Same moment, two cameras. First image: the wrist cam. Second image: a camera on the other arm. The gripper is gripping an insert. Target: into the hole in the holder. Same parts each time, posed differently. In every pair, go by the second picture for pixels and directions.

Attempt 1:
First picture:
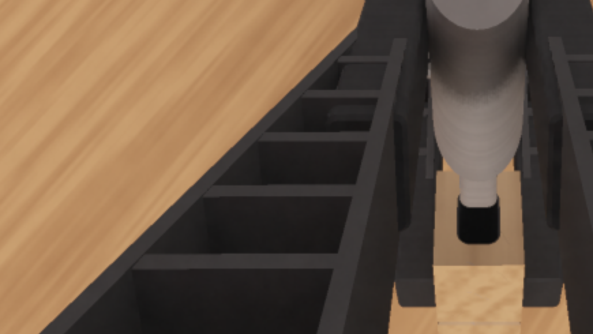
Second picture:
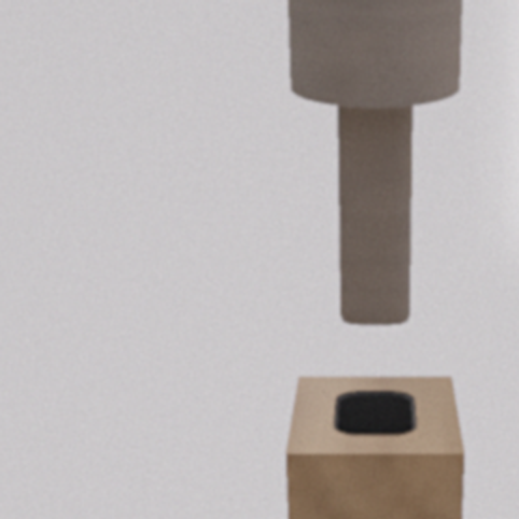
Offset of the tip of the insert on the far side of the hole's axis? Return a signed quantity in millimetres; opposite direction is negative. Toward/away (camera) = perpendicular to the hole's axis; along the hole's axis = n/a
0

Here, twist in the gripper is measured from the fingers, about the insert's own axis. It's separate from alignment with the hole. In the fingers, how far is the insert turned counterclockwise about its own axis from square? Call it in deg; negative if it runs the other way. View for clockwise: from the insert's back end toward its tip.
0

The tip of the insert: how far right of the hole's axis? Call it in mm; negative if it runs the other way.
0

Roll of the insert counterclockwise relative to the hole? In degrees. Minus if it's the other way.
0

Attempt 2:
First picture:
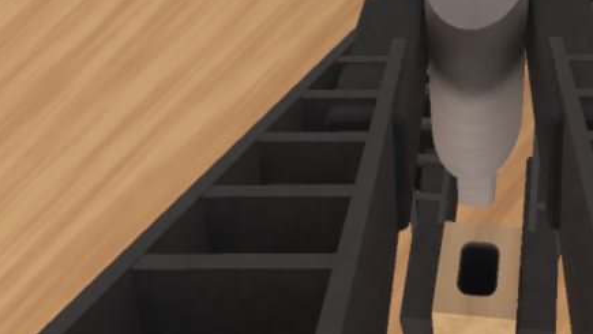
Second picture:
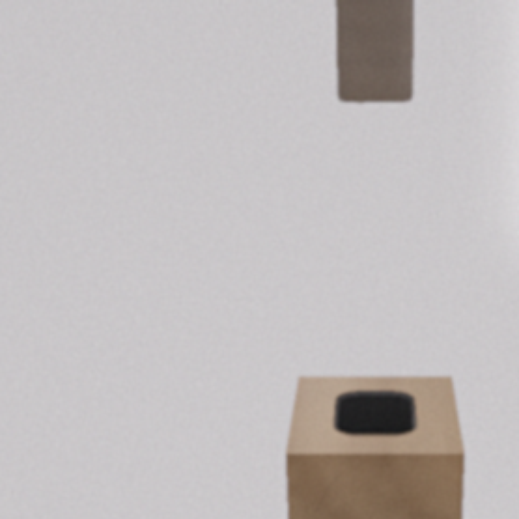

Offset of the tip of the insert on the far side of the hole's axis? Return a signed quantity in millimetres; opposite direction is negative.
0

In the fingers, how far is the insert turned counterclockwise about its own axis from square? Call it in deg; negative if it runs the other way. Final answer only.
-6

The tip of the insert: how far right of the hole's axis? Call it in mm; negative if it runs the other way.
0

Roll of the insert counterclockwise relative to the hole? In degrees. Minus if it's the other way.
0

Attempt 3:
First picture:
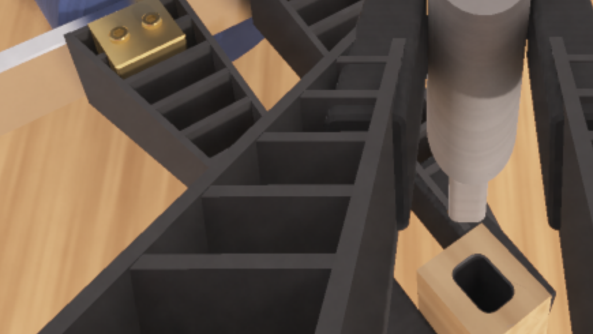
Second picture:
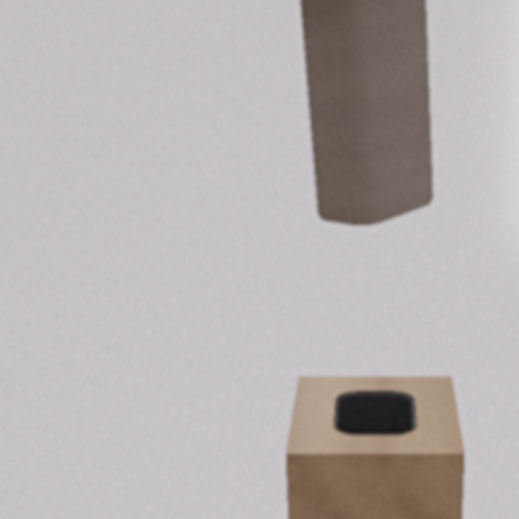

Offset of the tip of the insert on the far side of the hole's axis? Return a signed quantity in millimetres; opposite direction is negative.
-5

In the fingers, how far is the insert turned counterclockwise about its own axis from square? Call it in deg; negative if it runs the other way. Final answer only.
0

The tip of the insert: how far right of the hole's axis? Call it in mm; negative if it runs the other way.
0

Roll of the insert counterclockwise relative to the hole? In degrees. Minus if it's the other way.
-40

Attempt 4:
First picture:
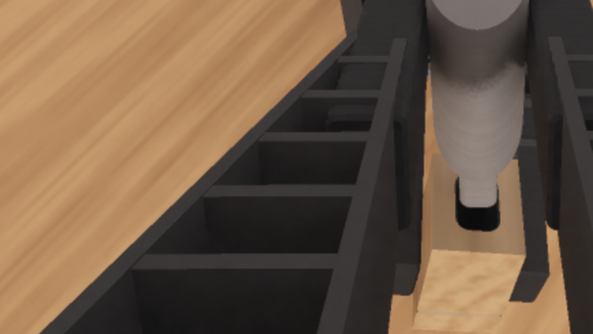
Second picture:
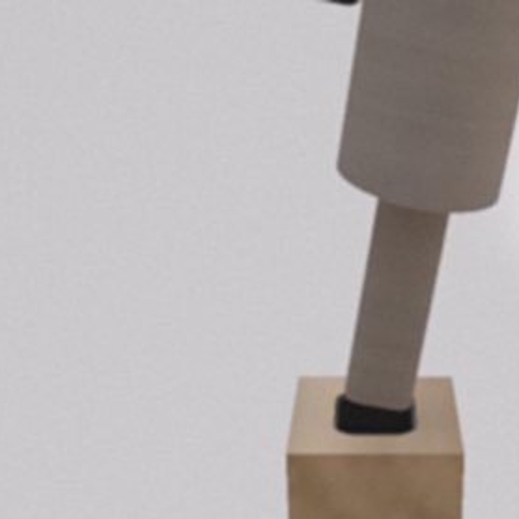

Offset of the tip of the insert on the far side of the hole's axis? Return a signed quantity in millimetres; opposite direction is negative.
-2

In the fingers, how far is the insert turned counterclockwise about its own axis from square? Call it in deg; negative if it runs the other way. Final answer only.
0

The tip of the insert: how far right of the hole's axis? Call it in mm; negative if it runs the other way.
0

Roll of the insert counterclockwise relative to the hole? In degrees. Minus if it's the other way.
-2
